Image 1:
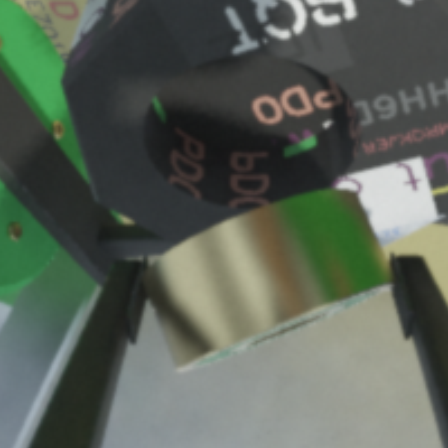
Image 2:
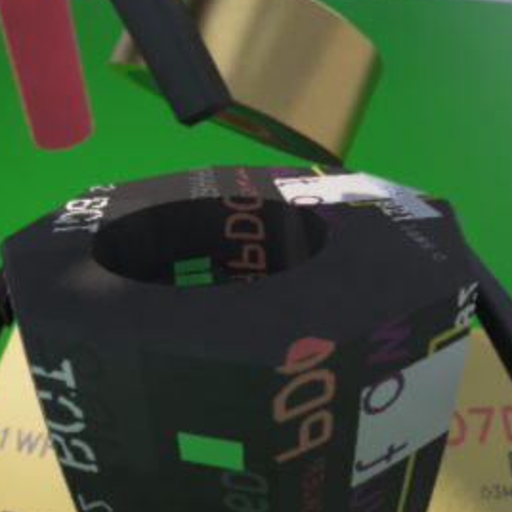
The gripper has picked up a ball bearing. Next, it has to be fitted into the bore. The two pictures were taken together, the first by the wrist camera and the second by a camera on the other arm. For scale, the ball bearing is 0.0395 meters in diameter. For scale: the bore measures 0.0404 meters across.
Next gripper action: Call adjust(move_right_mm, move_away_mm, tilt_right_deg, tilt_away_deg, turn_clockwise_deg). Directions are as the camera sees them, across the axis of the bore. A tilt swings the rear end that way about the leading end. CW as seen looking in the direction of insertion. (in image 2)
adjust(-3.9, 1.4, -27, -15, 0)
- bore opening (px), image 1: (252, 141)
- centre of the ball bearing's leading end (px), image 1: (251, 241)
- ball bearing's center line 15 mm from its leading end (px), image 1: (284, 323)
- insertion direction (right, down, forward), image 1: [0.00, -0.81, 0.59]
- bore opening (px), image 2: (209, 231)
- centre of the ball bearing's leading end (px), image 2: (225, 116)
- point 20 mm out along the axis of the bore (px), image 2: (200, 113)
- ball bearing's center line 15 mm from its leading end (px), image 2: (263, 32)
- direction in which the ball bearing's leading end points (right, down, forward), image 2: [-0.40, 0.91, 0.07]
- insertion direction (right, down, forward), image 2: [0.06, 0.94, 0.33]
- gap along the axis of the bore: 19.5 mm
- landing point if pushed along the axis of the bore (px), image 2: (232, 233)
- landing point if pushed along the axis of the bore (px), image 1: (251, 156)
